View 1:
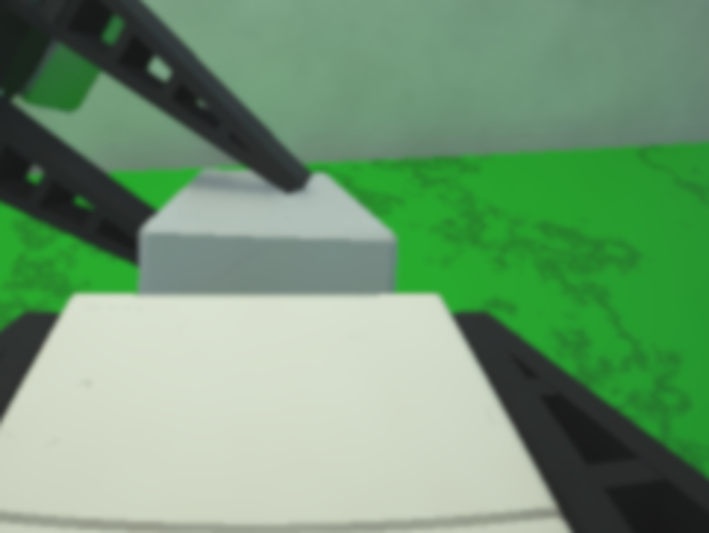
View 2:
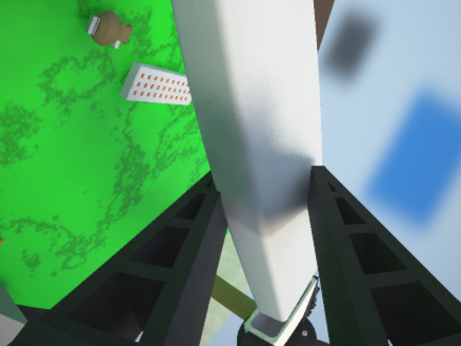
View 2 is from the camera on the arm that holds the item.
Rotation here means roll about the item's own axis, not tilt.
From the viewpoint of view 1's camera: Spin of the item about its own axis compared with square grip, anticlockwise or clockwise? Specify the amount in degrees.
Anticlockwise, 29°

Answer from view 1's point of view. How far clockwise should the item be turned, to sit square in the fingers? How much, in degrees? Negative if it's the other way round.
29

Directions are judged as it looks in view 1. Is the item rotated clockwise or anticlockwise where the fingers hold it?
Anticlockwise

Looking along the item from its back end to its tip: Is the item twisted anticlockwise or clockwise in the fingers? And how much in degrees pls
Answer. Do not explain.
Clockwise, 29°
